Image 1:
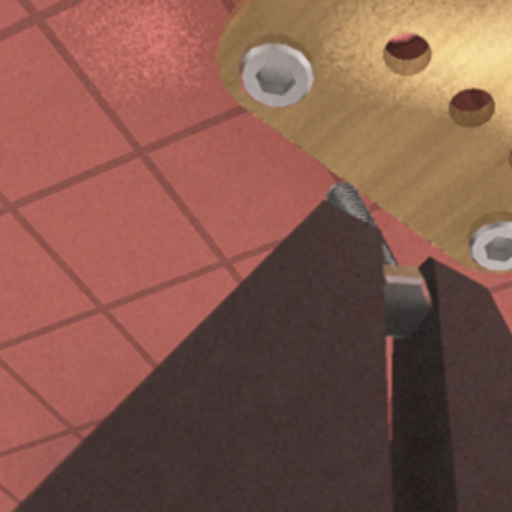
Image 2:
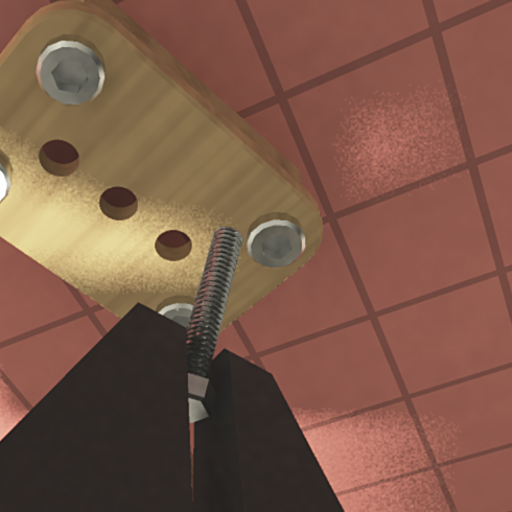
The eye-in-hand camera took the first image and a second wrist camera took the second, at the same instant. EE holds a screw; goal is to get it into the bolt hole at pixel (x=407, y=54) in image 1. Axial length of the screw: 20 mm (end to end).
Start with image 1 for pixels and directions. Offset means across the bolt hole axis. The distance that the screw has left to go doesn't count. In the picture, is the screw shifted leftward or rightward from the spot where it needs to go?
It's shifted leftward.
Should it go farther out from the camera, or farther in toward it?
Farther in toward the camera, 8 mm.
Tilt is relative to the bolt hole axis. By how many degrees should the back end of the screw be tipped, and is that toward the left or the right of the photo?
12.7°, toward the left.
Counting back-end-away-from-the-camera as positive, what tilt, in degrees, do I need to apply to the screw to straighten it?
14.9 degrees
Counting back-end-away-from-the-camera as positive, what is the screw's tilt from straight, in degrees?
-14.9 degrees
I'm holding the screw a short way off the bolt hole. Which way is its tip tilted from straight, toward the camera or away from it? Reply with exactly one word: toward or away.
away
